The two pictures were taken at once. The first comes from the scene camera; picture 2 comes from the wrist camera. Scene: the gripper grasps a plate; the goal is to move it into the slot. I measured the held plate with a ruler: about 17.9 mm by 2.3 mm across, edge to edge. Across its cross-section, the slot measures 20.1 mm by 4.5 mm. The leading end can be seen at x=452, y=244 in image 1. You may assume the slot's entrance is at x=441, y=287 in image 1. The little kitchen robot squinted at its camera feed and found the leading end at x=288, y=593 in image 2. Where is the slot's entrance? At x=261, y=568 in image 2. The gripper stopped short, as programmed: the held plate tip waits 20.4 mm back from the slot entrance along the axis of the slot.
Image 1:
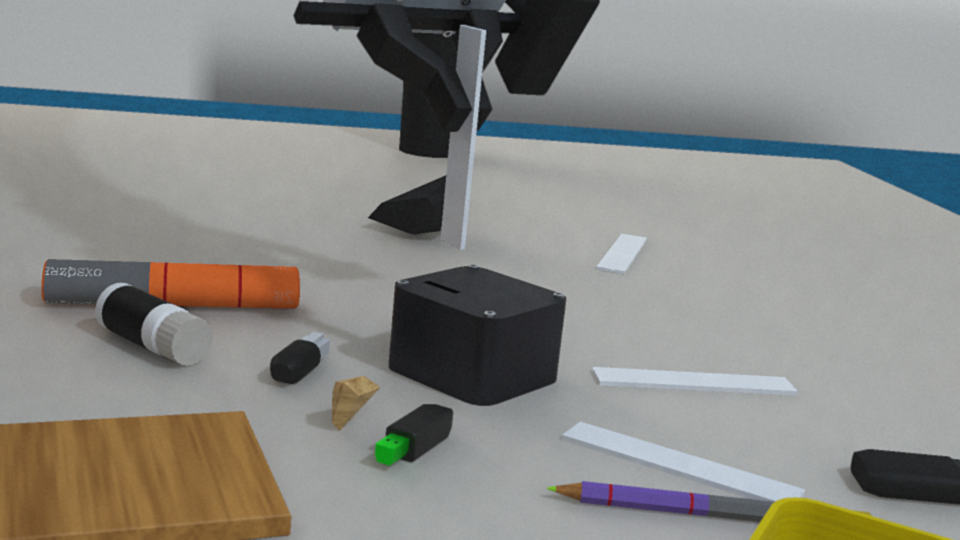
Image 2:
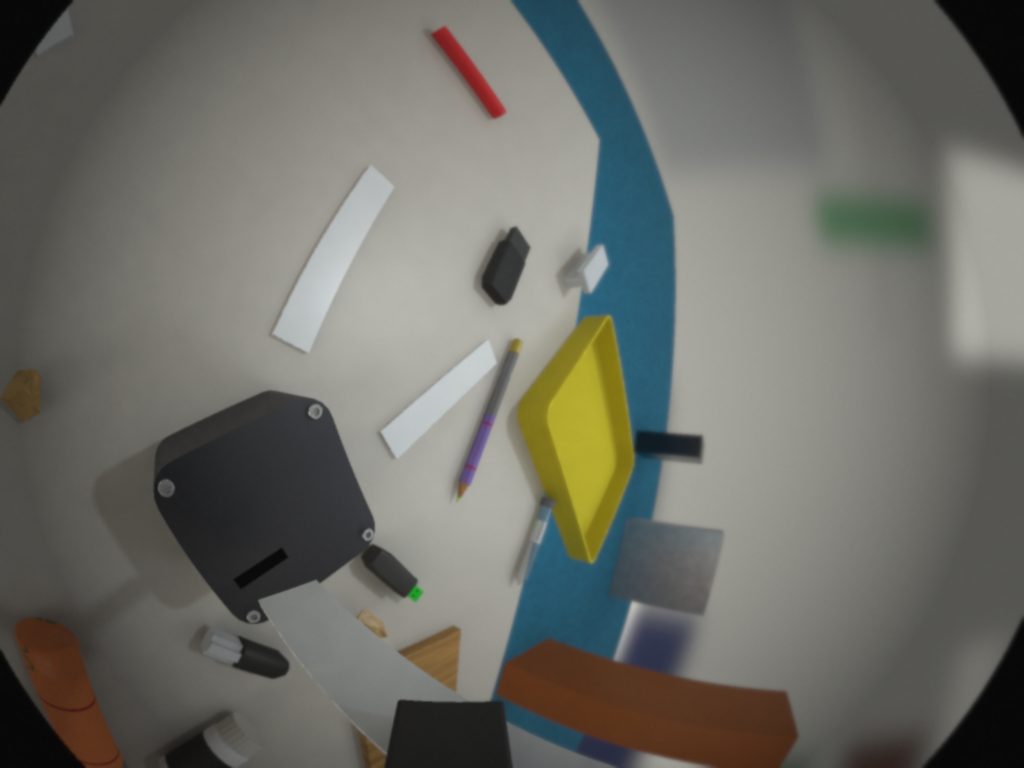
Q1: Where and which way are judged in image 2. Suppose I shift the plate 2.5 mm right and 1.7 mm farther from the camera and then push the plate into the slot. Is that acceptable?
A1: Not yet. That move goes the wrong way. Turn the plate 18° counterclockwise, as seen from its tail end. Move the plate 2.5 mm left and 1.7 mm farther from the camera. Then slide it straight in.
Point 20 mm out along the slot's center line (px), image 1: x=445, y=244
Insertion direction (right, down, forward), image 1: [-0.10, 0.96, 0.28]
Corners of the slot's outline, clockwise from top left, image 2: x=232, y=579, x=282, y=547, x=288, y=557, x=240, y=589
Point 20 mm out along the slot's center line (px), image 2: x=284, y=601
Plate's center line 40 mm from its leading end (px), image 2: x=376, y=686
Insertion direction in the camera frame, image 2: [-0.81, -0.03, 0.59]
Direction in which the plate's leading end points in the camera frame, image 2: [-0.81, -0.03, 0.59]
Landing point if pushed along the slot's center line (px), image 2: x=264, y=560
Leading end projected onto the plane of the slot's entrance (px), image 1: x=448, y=288
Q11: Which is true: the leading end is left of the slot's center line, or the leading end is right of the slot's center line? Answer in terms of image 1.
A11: Right
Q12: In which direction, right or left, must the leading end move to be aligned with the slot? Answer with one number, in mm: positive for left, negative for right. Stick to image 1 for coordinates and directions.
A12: 3.0
